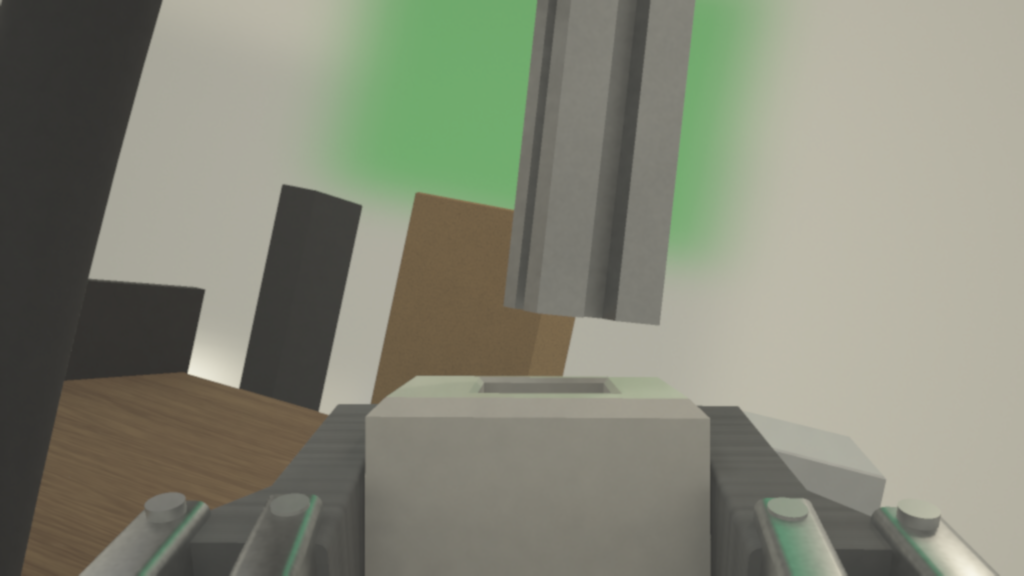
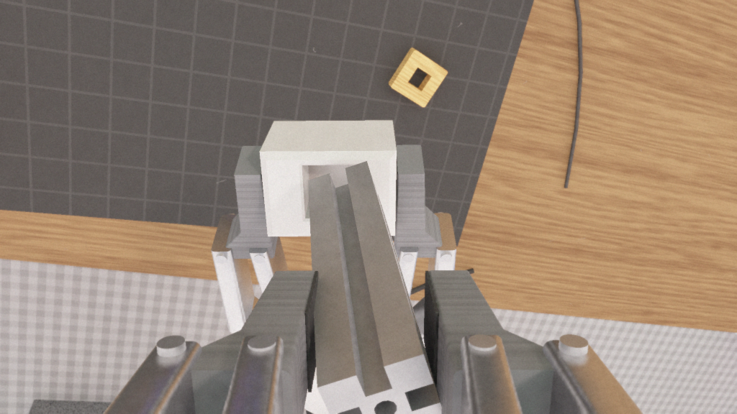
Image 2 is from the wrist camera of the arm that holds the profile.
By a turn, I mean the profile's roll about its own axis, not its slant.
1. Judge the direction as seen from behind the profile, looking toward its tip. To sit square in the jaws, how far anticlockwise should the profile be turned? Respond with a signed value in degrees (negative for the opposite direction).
-16.8
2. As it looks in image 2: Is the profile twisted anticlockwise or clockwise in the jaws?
anticlockwise
